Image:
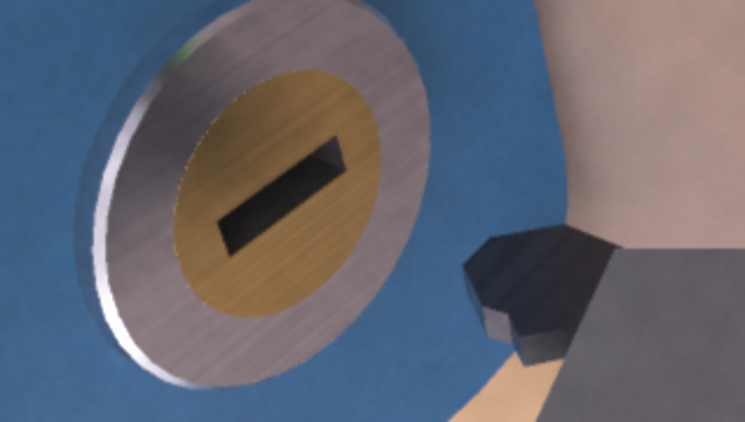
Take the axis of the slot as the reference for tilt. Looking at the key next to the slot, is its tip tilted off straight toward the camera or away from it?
Its tip is tilted off toward the camera.
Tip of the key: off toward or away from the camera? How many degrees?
Toward, 7°
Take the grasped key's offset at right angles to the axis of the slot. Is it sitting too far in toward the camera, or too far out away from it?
Too far out away from it
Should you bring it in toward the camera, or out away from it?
In toward the camera
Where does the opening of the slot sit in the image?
(283, 194)
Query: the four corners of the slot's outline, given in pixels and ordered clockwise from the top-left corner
(215, 221), (335, 134), (346, 170), (228, 258)
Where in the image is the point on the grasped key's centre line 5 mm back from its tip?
(551, 296)
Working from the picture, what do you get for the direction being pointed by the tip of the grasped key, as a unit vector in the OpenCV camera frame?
[-0.87, -0.31, 0.38]
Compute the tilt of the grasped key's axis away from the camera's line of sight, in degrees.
60 degrees
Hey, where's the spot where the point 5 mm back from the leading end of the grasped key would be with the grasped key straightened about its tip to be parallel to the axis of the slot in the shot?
(545, 295)
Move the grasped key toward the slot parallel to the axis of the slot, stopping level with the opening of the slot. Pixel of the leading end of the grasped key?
(356, 211)
